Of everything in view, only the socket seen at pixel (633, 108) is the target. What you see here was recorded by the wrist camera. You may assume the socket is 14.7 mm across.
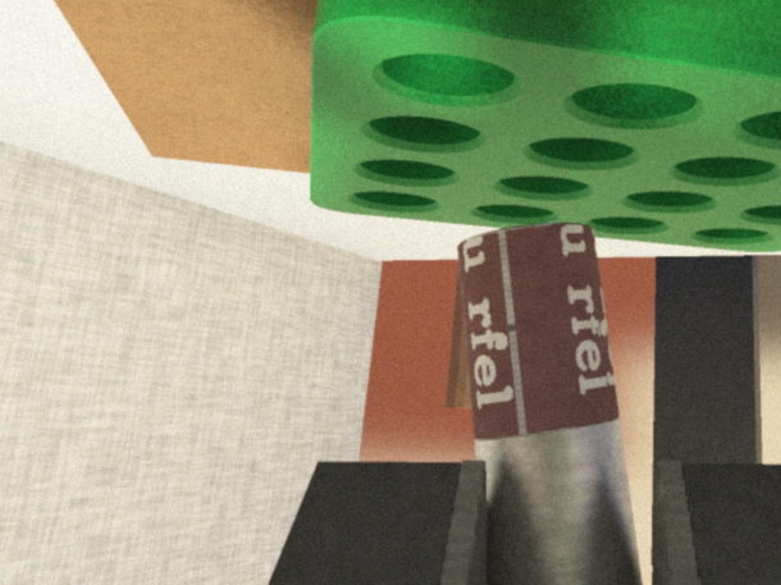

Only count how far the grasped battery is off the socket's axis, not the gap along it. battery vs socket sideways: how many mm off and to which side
11 mm, left
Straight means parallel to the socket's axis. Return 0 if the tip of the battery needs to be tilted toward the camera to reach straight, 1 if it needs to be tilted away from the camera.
1
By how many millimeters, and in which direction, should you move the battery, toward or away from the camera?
7 mm away from the camera
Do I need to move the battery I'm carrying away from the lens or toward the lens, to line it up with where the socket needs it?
I need to move it away from the lens.
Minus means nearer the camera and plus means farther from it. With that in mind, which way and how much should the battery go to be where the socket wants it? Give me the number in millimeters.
+7 mm
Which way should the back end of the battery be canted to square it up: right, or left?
It should be canted left.
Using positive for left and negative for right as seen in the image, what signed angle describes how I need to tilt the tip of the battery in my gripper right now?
-10.1°
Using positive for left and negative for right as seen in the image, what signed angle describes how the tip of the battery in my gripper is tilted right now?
10.1°
